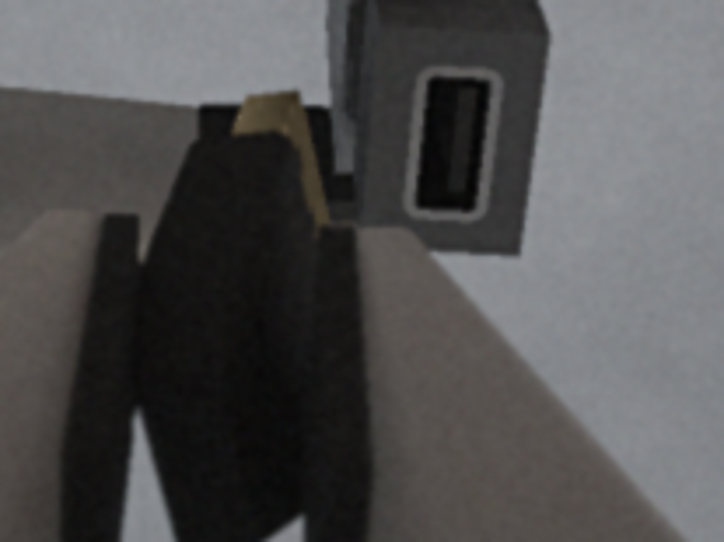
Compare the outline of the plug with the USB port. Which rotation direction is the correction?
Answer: Clockwise
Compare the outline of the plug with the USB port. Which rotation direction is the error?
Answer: Counterclockwise
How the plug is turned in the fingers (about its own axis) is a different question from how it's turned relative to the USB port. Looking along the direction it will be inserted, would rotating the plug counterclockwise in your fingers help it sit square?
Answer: No
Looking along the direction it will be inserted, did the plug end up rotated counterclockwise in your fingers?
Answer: Yes
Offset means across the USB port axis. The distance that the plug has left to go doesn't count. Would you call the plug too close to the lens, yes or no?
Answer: Yes
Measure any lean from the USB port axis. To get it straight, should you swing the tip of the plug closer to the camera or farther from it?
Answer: closer
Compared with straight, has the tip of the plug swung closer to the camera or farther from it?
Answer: farther
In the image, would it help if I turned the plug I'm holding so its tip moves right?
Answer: No
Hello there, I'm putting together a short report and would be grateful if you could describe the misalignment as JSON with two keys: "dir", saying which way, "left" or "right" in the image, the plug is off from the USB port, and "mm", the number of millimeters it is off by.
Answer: {"dir": "left", "mm": 13.2}
